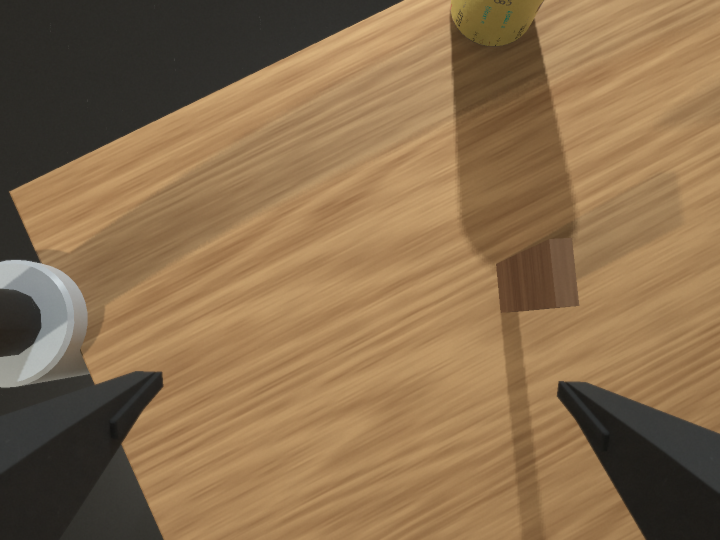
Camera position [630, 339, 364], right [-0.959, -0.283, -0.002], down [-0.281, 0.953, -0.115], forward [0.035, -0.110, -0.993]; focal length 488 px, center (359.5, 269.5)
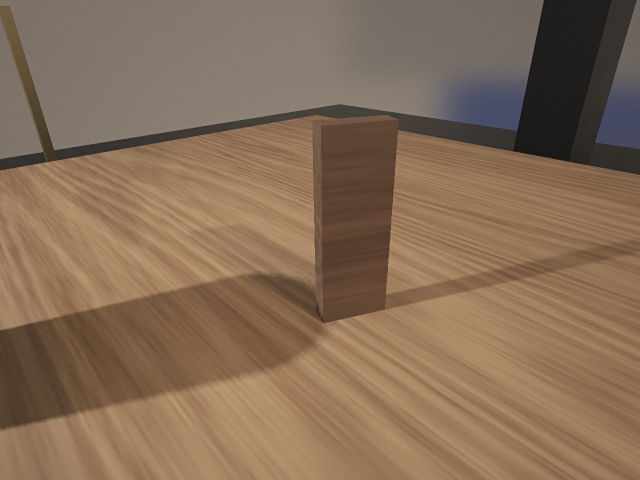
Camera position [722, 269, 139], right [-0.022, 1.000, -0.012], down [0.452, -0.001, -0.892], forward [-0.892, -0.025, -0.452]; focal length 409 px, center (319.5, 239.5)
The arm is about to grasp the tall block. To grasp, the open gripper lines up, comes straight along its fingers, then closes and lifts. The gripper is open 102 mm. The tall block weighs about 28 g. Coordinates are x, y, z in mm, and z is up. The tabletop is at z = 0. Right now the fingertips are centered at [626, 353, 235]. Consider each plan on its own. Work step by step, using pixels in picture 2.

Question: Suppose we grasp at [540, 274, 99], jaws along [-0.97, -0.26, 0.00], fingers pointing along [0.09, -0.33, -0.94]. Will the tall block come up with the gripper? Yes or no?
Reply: Open fingertips: [314, 115] and [385, 169]
Their height above the table: 99 mm
Way in: clear.
The fingers overlap it by 7 mm from their tips.
Width at the pads: 12 mm
Once gripped, the pads press on it about 5° from head-on.
Weight: about 28 g
Center of mass: [352, 225]
The pads can hold that.
Answer: Yes

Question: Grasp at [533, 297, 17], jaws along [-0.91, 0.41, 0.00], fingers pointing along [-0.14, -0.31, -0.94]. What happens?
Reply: Open fingertips: [346, 342] and [405, 245]
Their height above the table: 17 mm
Way in: clear.
The fingers overlap it by 13 mm from their tips.
They meet a corner or a slope.
That's too steep for friction to hold.
Answer: It slips out as the fingers close.
